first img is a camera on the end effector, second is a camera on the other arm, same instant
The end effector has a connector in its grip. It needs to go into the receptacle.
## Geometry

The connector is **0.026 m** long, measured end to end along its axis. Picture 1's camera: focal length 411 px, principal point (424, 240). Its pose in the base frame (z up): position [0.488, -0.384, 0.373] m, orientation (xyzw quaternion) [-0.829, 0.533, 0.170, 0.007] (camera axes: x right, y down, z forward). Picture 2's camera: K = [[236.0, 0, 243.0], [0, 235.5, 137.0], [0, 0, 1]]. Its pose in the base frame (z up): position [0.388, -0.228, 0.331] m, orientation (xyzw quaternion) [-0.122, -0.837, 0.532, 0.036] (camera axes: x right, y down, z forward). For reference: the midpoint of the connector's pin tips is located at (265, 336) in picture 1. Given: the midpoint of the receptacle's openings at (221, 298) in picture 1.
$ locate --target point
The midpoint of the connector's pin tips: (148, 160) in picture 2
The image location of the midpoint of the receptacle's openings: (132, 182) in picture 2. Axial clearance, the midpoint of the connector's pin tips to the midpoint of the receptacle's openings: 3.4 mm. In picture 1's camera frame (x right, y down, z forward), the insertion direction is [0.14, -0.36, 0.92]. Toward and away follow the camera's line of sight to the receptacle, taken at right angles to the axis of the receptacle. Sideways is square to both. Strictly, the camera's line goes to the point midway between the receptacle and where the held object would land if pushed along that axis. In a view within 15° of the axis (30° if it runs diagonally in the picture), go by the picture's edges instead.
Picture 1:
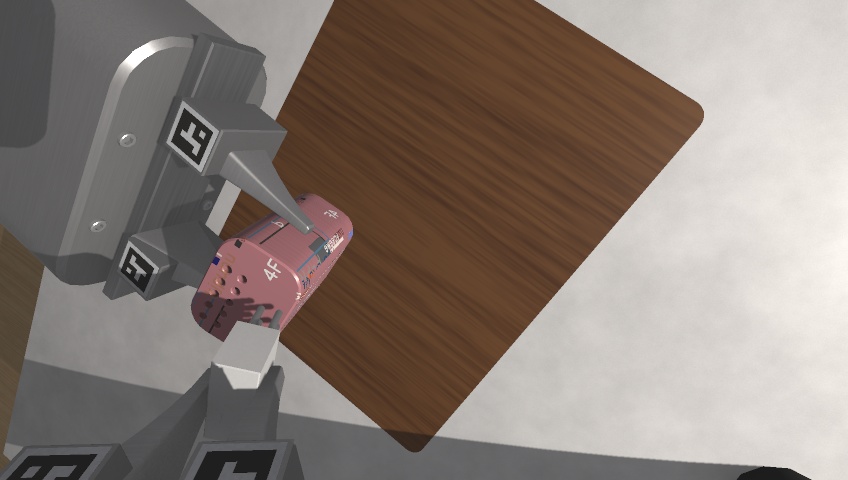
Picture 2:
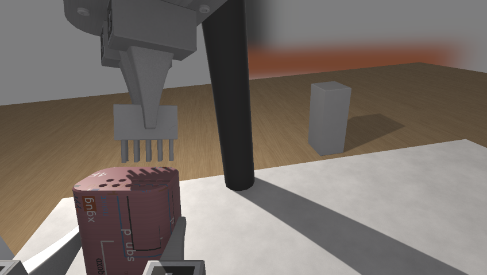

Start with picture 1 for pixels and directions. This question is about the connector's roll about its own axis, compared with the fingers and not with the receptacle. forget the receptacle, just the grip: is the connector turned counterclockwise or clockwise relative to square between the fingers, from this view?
clockwise

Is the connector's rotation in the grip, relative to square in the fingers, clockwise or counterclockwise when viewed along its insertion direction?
Clockwise
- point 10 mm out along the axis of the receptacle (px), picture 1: (200, 316)
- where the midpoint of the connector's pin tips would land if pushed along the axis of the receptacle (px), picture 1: (271, 330)

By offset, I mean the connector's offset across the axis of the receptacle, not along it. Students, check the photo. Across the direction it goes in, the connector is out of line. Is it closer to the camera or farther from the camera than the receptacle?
Closer
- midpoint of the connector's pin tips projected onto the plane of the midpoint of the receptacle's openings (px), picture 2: (149, 167)

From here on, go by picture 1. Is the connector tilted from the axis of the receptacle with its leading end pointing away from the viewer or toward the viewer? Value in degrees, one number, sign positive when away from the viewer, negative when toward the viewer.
2

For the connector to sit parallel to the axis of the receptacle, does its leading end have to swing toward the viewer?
yes
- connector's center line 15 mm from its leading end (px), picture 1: (246, 374)

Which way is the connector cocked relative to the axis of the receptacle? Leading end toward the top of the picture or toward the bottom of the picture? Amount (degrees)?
up, 10 deg

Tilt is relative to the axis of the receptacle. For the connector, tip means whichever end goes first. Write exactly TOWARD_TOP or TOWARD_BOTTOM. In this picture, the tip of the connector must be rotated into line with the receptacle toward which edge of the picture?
TOWARD_BOTTOM
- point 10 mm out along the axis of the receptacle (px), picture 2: (129, 158)
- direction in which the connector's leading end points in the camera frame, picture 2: [0.01, 1.00, 0.04]
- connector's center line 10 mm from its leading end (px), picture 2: (148, 139)

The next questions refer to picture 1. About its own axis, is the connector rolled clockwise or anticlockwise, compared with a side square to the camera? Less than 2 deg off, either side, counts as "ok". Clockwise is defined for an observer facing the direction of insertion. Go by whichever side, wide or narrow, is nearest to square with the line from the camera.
anticlockwise

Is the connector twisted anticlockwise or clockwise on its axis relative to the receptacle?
anticlockwise

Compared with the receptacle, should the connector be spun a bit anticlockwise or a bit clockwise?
clockwise
